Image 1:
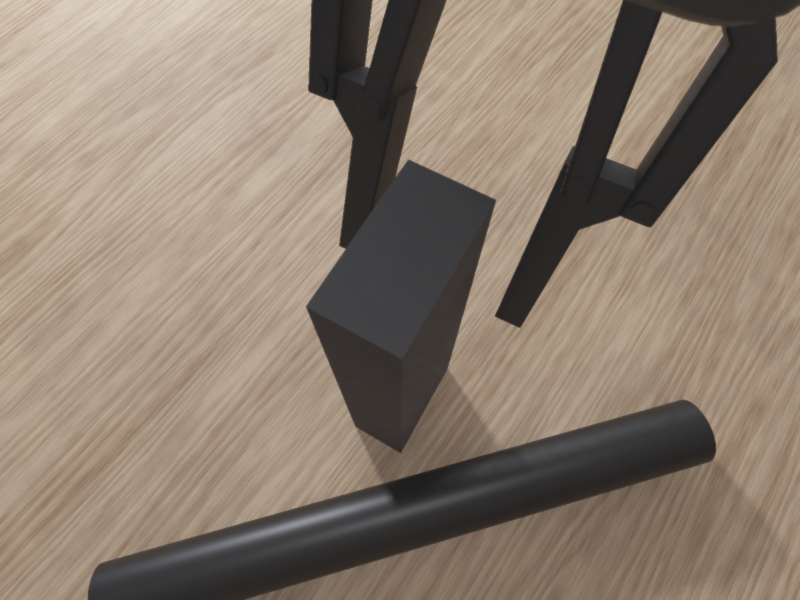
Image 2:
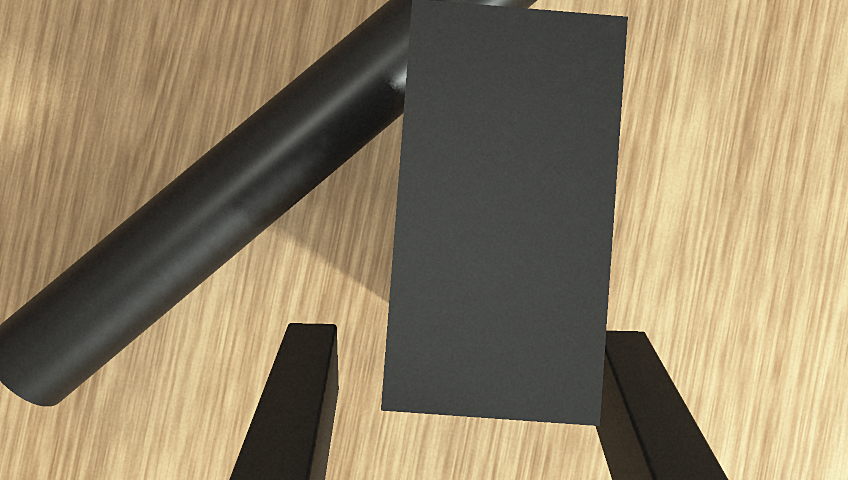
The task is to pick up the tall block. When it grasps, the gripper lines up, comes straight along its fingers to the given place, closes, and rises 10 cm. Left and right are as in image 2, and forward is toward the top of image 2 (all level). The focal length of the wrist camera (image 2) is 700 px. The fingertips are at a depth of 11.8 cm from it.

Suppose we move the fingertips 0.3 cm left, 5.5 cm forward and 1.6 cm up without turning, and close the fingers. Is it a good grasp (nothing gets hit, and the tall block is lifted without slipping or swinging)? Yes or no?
Yes
